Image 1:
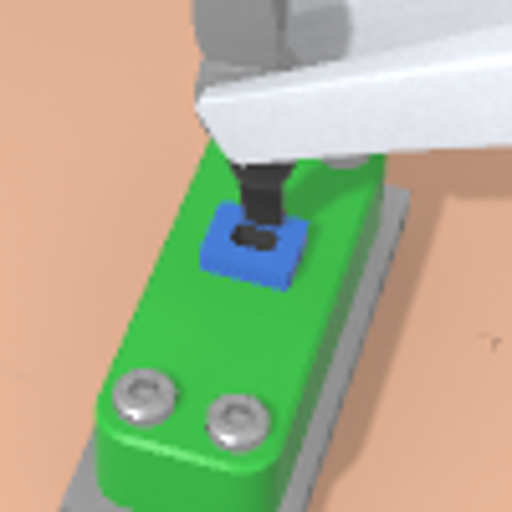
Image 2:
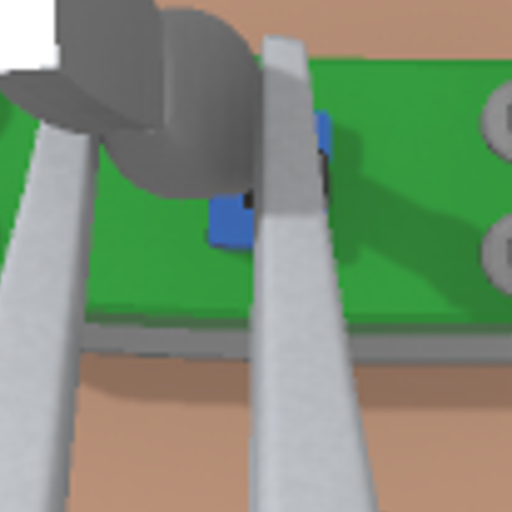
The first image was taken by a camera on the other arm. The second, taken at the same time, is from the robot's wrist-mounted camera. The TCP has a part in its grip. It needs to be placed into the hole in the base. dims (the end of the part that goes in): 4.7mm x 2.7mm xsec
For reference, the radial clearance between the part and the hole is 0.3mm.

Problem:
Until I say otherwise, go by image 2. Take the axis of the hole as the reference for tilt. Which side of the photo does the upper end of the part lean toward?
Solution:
The left.
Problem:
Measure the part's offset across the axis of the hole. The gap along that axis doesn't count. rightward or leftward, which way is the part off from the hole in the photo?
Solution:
rightward
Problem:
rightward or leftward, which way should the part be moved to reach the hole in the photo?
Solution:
leftward
